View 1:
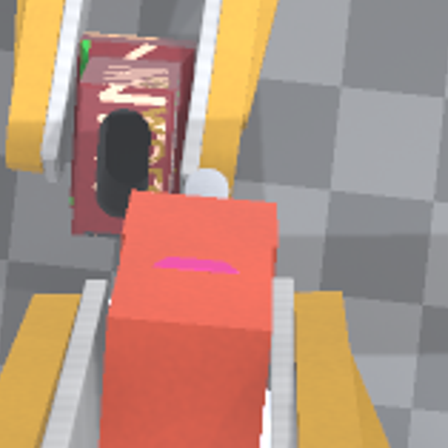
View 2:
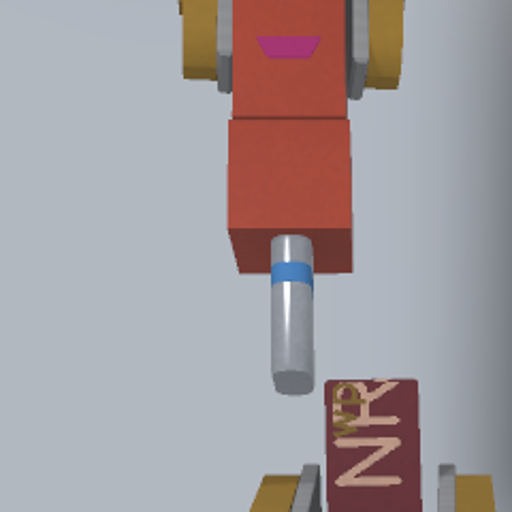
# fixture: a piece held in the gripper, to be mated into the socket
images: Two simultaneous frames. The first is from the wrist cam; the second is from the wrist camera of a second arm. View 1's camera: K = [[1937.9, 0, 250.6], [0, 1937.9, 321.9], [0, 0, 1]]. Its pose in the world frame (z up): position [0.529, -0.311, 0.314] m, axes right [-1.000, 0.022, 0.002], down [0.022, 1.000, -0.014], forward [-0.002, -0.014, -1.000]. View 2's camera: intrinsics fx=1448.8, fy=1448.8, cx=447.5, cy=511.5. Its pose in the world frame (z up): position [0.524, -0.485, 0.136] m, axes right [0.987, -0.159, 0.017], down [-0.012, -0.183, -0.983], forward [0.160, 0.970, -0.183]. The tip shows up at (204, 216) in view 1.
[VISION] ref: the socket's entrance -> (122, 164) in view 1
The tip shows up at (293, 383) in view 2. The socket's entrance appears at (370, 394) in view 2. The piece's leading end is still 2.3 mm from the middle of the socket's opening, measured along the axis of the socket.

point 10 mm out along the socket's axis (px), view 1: (117, 186)
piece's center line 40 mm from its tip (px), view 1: (187, 368)
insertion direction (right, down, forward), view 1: [-0.01, -0.29, 0.96]
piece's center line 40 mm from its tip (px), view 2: (292, 52)
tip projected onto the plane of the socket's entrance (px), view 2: (293, 403)
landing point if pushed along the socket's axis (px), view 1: (204, 211)
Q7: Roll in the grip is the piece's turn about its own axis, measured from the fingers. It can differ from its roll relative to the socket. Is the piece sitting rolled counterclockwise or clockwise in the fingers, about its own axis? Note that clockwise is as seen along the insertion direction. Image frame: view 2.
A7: clockwise
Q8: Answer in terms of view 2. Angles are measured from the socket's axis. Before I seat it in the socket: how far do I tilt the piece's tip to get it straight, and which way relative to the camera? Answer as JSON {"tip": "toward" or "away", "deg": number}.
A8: {"tip": "away", "deg": 4}
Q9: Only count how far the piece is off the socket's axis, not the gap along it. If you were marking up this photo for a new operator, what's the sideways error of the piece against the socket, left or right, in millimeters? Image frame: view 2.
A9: Left, 8.5 mm
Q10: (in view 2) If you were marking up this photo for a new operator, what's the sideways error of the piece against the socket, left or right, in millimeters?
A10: Left, 8.5 mm
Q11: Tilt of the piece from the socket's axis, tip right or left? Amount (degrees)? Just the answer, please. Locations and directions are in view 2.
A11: left, 1°
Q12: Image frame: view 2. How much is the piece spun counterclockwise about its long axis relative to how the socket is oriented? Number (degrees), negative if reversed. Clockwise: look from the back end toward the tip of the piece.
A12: -1
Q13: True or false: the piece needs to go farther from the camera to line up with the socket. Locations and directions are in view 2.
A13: False
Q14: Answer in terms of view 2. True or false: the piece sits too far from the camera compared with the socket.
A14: True
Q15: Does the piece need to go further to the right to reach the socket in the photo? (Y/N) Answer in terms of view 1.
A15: N
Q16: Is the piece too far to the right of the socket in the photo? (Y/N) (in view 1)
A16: Y
